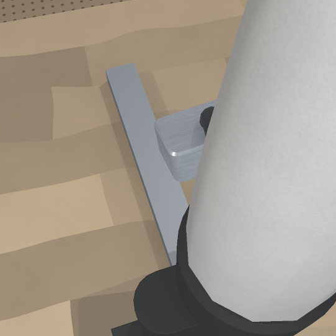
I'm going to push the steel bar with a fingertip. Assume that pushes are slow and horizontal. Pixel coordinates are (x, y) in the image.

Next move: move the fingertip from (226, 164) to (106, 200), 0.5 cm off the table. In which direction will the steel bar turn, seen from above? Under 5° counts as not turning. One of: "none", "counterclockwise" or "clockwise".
clockwise
